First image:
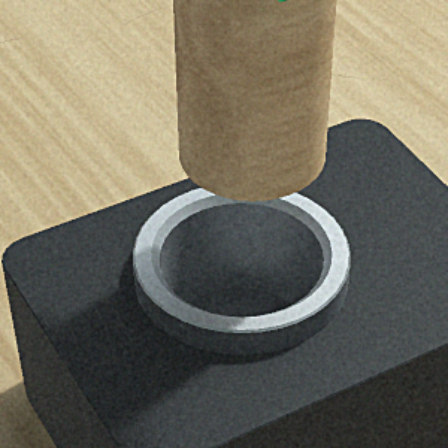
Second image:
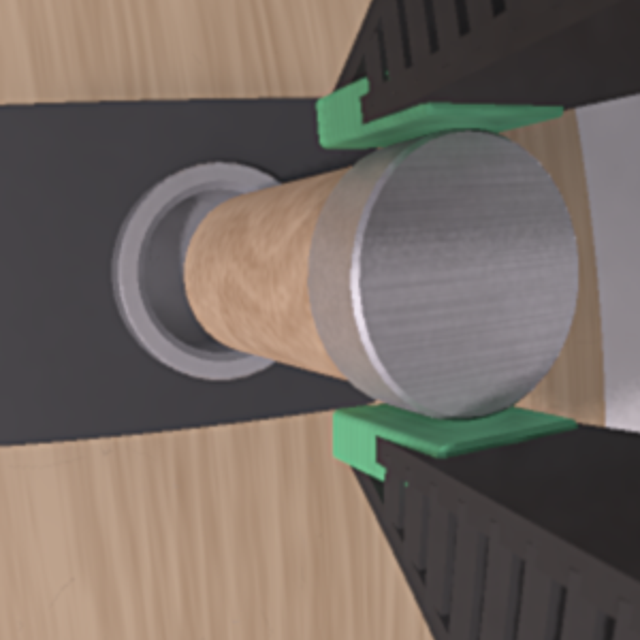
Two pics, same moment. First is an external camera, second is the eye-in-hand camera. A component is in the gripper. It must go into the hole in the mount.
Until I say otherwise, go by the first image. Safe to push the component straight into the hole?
Yes. It's lined up and straight, so push it straight in.
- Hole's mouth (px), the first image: (241, 251)
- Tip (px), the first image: (252, 152)
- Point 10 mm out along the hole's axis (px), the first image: (242, 210)
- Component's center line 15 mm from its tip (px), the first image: (253, 79)
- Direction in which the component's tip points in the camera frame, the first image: [-0.01, 0.67, 0.74]
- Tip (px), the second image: (260, 272)
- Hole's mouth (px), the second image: (225, 271)
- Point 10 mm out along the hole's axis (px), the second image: (244, 271)
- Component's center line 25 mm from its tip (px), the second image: (332, 273)
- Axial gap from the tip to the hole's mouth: 22 mm
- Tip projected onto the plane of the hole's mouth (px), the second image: (215, 272)
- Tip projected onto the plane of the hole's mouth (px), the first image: (250, 248)
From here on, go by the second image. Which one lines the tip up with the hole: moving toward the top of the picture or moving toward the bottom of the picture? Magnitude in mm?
0 mm
